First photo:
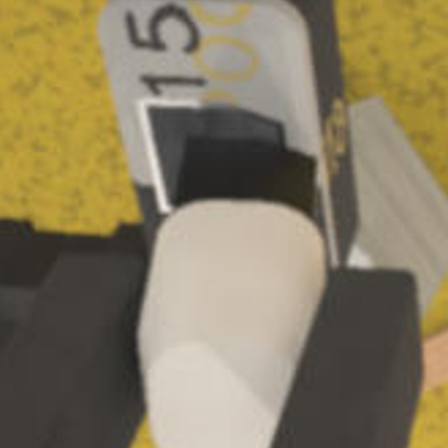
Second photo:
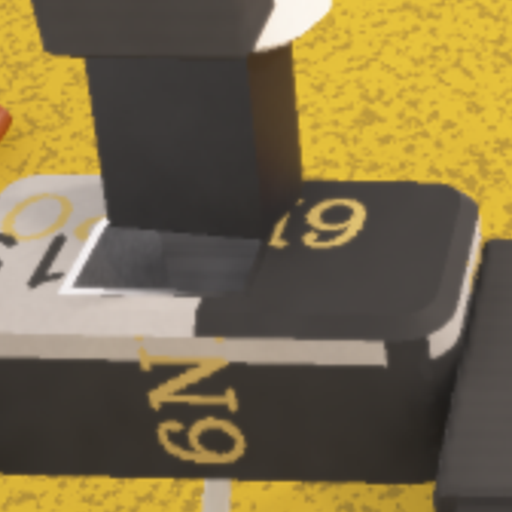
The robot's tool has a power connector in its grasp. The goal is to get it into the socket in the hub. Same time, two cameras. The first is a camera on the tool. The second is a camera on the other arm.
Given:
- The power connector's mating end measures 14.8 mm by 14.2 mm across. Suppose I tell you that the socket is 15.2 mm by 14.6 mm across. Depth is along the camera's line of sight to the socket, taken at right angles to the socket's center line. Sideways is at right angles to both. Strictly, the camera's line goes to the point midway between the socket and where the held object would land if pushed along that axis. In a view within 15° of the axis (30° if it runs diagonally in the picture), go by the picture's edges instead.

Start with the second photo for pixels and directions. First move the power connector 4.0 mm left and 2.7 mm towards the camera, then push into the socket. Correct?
No. Swing the power connector's rear end 4° left and 9° towards the camera, pivoting on its tip. Turn it 7° counterclockwise, as seen from its rear end. Then make that move, and slide it straight in.
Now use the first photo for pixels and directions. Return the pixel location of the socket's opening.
(219, 159)
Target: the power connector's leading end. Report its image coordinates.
(253, 187)
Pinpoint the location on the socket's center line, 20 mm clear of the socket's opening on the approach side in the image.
(170, 262)
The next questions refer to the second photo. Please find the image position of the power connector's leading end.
(220, 200)
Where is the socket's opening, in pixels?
(180, 238)
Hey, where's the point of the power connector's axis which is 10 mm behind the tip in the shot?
(209, 94)
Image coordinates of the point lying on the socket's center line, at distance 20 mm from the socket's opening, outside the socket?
(137, 36)
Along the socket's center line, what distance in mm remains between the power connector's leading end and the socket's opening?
1.4 mm
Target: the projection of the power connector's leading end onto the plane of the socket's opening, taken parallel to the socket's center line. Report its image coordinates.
(223, 213)
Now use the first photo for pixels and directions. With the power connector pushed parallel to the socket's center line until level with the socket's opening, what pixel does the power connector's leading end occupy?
(256, 180)
